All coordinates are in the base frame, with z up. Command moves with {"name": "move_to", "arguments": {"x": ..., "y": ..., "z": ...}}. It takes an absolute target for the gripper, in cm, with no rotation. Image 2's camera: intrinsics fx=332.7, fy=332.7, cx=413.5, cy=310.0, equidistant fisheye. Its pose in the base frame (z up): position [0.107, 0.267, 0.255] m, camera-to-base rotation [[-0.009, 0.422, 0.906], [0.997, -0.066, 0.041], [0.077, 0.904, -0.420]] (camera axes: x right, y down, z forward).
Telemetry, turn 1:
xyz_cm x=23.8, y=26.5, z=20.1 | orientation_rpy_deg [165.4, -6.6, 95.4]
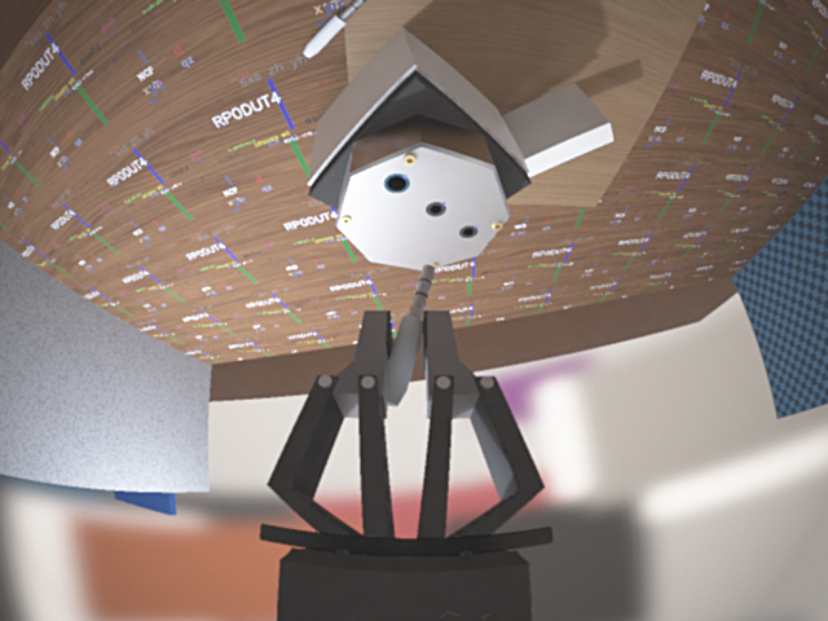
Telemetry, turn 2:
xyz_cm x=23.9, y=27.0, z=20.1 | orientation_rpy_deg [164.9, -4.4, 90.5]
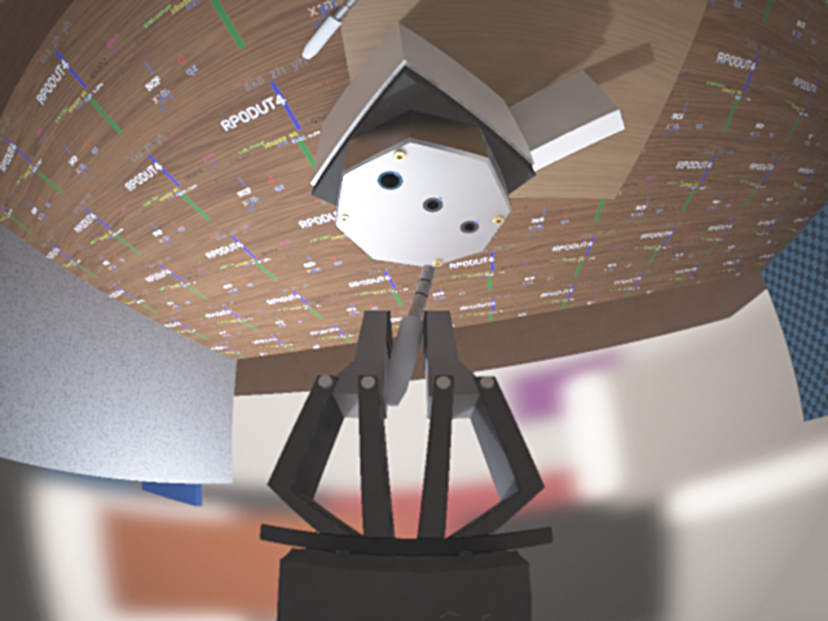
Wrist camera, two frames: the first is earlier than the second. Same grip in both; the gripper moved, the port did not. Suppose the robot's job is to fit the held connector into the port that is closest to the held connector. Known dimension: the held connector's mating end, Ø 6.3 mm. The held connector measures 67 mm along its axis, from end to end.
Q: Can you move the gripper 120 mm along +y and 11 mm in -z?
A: {"name": "move_to", "arguments": {"x": 23.9, "y": 39.0, "z": 19.0}}
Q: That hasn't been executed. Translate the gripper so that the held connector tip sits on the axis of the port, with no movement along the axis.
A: {"name": "move_to", "arguments": {"x": 23.8, "y": 27.3, "z": 20.1}}
